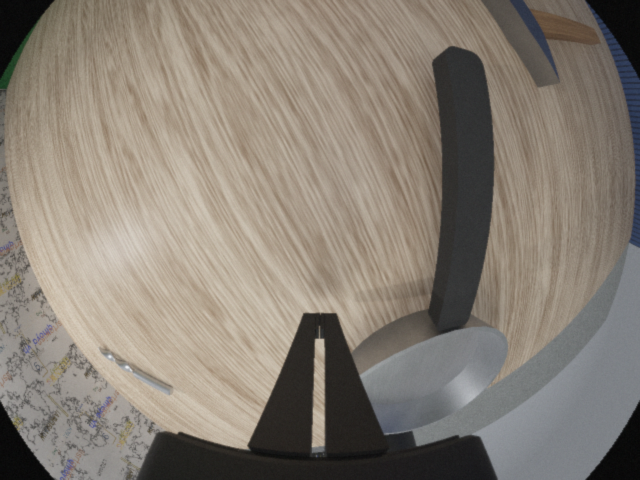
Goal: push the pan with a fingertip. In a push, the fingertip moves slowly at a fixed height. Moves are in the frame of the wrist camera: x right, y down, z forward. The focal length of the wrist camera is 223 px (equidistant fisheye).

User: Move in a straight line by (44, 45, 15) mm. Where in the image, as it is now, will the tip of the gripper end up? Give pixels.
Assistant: (383, 365)

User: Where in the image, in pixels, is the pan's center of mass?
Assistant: (423, 366)

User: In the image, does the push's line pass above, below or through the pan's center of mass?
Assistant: Below it

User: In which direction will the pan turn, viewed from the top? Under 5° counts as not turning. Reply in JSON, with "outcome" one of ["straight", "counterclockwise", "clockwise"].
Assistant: {"outcome": "counterclockwise"}

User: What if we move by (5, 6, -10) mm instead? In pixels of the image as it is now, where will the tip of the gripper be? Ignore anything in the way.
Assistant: (330, 332)

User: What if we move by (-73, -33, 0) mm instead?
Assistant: (198, 256)
